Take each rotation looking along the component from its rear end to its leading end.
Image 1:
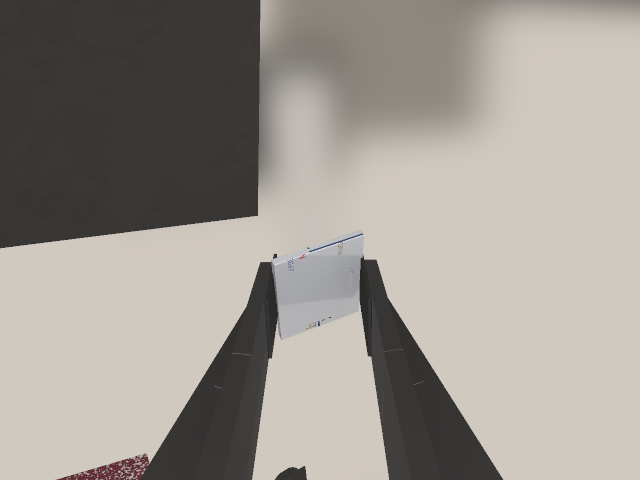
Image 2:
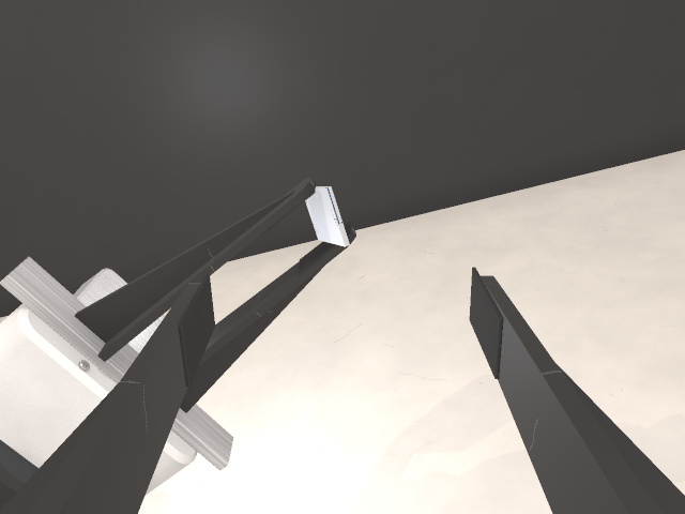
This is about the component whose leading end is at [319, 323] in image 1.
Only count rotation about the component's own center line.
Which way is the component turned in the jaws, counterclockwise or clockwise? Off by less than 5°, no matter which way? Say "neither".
counterclockwise

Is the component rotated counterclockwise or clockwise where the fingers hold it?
counterclockwise
